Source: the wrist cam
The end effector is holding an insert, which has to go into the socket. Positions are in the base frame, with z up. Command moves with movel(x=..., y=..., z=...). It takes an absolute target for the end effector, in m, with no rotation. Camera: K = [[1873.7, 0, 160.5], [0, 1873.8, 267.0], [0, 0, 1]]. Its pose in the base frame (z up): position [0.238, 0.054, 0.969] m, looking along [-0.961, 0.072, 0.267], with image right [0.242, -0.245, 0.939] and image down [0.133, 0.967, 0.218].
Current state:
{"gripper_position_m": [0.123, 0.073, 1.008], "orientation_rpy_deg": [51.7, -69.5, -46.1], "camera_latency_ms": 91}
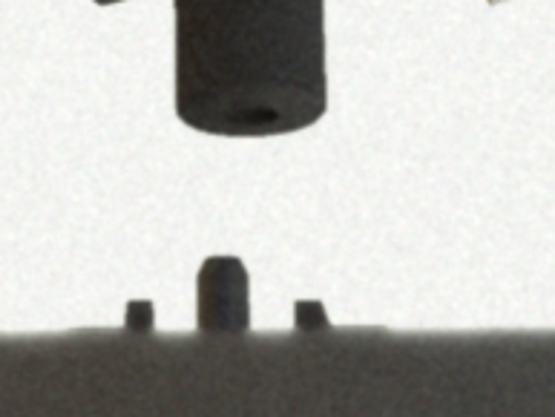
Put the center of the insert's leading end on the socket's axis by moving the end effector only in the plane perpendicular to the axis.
movel(x=0.121, y=0.073, z=1.011)

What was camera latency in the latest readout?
91 ms

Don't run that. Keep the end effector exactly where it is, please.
movel(x=0.123, y=0.073, z=1.008)
